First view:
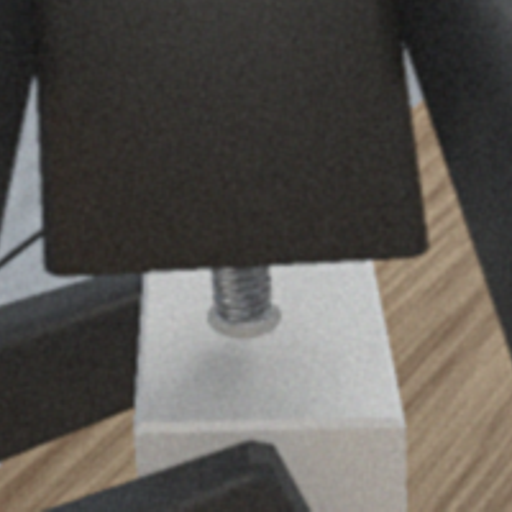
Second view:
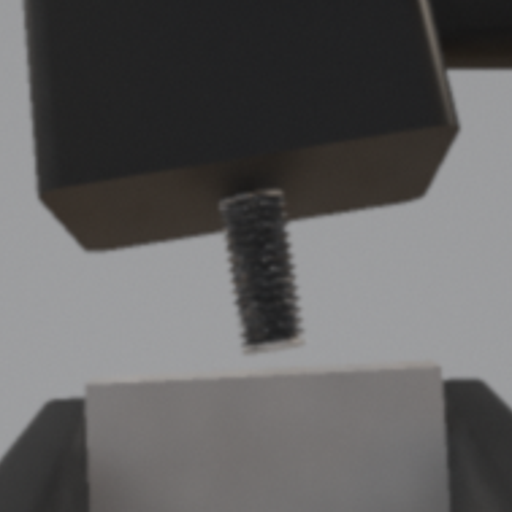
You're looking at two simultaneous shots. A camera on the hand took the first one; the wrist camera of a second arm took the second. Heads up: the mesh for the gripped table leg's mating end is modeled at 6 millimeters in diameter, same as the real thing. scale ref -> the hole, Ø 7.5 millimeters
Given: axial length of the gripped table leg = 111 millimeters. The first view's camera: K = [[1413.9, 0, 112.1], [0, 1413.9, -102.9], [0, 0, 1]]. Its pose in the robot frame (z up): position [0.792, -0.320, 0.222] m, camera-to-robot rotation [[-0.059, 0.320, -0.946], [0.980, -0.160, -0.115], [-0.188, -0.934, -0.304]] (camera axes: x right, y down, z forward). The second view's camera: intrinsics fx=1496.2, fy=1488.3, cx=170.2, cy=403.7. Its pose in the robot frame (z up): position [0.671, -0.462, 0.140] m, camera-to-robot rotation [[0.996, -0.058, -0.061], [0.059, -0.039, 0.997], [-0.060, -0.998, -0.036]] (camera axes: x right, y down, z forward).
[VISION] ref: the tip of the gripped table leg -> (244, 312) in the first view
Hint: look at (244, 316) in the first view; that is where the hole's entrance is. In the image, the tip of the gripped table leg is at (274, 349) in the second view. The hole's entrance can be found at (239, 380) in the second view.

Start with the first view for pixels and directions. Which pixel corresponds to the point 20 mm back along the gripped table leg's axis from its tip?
(227, 123)
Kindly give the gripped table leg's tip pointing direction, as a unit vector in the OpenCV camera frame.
[0.10, 0.97, 0.22]
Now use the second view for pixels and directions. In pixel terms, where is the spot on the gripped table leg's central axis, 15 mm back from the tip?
(248, 182)
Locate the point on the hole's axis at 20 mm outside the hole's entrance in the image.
(228, 157)
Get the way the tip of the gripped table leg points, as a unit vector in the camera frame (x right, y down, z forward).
[0.15, 0.99, -0.05]
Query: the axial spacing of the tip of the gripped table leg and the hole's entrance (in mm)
2.7
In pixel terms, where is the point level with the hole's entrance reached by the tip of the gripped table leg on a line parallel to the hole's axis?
(276, 378)
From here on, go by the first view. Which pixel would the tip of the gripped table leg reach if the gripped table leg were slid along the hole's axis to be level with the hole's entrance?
(245, 335)
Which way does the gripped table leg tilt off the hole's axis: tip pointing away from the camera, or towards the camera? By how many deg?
6° towards
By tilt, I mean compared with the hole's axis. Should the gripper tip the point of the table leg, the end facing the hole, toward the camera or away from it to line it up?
Away from it
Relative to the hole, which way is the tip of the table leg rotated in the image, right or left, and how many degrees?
Right, 2 degrees
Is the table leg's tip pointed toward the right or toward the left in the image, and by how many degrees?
Toward the right, 2°
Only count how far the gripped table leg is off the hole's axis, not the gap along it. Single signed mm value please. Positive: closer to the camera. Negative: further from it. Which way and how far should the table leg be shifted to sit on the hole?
-3.2
